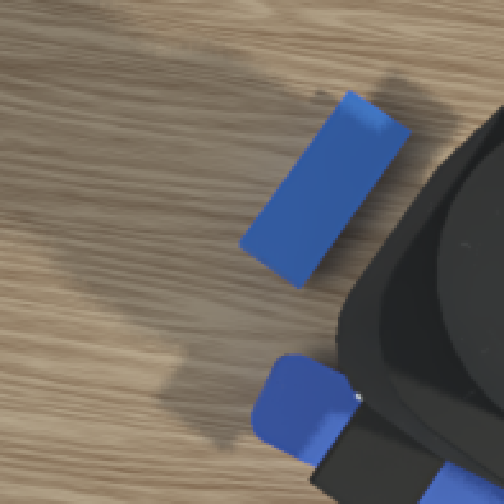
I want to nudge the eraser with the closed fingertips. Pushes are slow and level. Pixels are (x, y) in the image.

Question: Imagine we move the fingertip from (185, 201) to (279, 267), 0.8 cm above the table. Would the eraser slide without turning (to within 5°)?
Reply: No.
